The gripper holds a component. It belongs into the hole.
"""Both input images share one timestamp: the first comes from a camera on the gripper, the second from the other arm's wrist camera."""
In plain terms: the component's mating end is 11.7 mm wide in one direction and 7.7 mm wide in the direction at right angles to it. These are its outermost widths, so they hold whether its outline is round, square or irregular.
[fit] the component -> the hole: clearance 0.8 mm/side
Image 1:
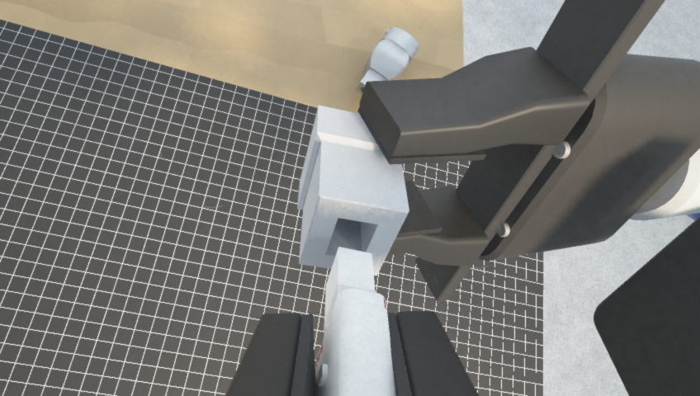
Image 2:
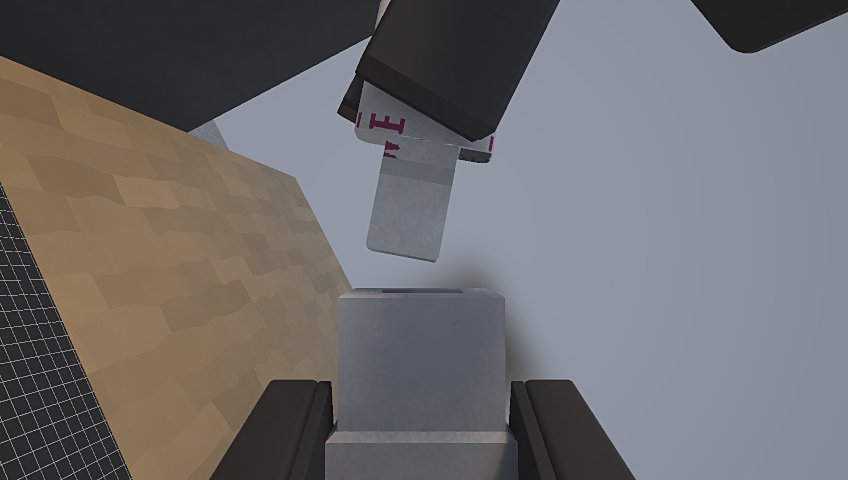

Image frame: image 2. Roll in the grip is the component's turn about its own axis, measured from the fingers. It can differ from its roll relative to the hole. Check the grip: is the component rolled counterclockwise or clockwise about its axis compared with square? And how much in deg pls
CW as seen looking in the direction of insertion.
16° clockwise
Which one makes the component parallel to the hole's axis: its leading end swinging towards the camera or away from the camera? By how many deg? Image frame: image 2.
3° away
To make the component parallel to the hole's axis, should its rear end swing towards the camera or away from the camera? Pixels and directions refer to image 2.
Towards
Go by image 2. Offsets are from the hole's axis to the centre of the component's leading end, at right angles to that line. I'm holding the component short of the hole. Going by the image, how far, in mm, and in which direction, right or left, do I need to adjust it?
3.1 mm, right
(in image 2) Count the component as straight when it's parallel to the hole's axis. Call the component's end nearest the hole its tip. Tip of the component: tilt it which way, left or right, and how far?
11° to the right
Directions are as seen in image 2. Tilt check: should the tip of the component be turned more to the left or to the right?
right
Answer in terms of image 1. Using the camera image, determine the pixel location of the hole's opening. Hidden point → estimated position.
[350, 240]
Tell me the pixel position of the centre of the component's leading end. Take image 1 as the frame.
[348, 268]
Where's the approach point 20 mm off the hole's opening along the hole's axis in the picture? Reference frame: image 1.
[352, 315]
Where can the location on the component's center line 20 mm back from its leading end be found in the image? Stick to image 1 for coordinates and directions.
[349, 338]
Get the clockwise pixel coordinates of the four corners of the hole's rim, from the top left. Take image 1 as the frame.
[338, 217], [378, 224], [362, 260], [325, 254]
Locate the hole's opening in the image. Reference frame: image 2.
[421, 291]
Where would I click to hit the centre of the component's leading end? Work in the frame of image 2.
[402, 255]
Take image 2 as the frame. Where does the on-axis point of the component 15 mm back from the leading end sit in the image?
[419, 167]
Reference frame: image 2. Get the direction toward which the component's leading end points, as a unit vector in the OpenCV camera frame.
[-0.19, 0.98, -0.09]
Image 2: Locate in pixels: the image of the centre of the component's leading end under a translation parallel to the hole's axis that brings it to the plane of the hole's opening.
[402, 291]
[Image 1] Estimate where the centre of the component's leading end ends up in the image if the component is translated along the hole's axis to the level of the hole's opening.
[348, 248]
